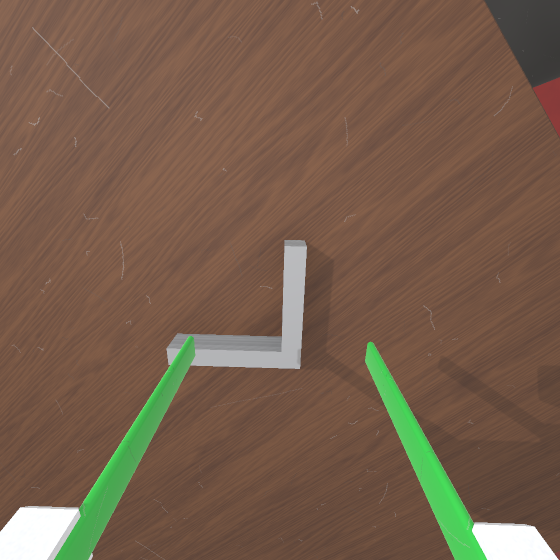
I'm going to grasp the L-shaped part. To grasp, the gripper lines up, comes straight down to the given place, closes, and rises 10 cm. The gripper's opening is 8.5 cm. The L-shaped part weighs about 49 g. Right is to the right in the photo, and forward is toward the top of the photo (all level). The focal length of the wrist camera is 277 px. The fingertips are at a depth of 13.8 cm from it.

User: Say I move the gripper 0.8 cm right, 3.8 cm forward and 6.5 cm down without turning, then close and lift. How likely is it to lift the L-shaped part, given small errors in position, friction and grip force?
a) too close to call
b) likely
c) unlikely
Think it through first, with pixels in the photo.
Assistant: Open fingertips: (230, 244) and (356, 248)
Their height above the table: 1.2 cm
Way in: clear.
The fingers overlap it by 1.0 cm from their tips.
Width at the pads: 1.3 cm
Once gripped, the pads press on it head-on.
Weight: about 49 g
Center of mass: (260, 327), 6.7 cm horizontally from the middle of where it's gripped
The pads can hold that.
Answer: b

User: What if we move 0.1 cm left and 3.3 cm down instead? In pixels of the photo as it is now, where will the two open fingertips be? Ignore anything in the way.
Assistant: (210, 316) and (349, 320)

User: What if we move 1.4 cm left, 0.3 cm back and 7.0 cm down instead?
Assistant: (205, 296) and (320, 300)

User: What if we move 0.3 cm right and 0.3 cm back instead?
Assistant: (202, 351) and (371, 356)

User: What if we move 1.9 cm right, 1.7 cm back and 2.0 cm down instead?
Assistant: (241, 353) and (386, 357)

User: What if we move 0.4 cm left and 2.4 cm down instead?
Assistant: (201, 323) and (348, 327)

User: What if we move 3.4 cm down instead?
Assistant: (212, 315) and (350, 320)

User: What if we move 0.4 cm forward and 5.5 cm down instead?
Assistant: (219, 297) and (344, 301)

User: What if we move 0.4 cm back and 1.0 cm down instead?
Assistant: (201, 341) and (359, 346)
